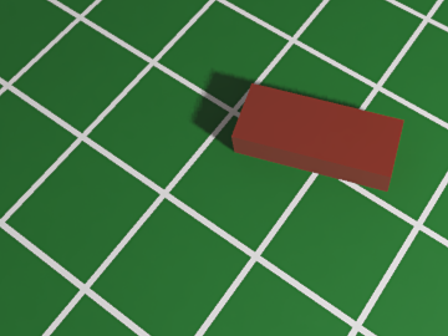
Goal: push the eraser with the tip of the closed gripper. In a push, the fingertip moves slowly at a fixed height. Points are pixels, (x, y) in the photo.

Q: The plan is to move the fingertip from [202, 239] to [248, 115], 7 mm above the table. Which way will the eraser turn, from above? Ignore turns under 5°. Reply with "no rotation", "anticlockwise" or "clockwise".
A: clockwise

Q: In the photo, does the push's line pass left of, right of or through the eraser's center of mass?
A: Left of it

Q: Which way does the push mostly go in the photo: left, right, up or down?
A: up
